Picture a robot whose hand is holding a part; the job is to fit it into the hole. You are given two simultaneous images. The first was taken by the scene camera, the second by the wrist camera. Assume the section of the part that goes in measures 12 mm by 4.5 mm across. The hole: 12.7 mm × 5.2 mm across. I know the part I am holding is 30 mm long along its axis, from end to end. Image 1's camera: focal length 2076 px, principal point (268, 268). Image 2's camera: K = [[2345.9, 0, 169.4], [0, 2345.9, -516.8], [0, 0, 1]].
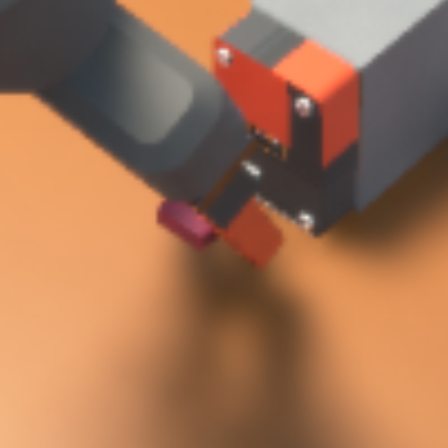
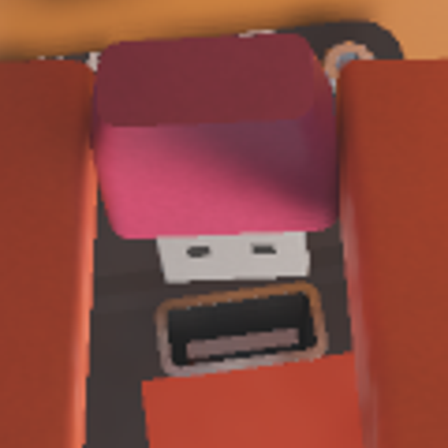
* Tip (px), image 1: (243, 165)
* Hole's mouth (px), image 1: (265, 140)
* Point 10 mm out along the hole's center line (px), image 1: (242, 160)
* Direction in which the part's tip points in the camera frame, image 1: [0.60, -0.62, 0.50]
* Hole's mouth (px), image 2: (240, 329)
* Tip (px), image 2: (235, 254)
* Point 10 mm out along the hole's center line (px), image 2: (242, 278)
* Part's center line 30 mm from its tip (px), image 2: (204, 79)
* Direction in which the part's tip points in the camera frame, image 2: [0.10, 0.68, 0.73]
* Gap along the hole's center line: 9.6 mm
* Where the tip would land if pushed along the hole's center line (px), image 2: (234, 303)
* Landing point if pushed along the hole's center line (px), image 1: (266, 146)

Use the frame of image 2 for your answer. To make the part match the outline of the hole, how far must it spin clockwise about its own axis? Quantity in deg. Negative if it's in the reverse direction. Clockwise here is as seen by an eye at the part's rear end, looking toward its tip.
-8

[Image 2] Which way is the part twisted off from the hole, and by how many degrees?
Clockwise, 8°

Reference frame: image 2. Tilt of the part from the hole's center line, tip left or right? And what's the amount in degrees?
Right, 5 degrees

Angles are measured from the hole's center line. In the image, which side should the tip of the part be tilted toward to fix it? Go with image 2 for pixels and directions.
Left

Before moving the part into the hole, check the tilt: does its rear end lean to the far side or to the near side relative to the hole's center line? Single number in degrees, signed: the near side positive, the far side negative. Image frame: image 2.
1

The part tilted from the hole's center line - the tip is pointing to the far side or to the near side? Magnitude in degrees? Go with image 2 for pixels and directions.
Far side, 1 degree

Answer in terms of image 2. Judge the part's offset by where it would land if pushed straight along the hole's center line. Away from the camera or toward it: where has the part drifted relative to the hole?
Away from it
